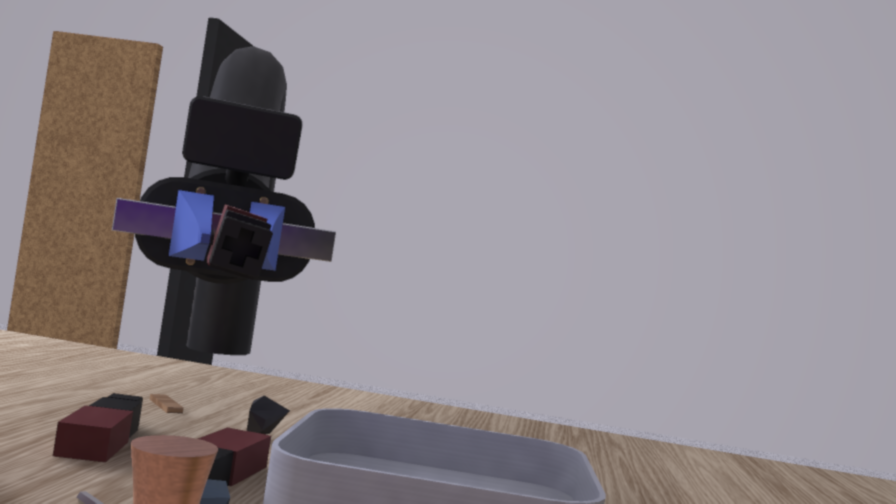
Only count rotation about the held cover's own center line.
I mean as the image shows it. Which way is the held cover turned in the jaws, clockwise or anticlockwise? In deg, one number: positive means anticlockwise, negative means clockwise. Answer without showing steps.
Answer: -9
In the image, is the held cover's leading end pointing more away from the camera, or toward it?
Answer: Toward
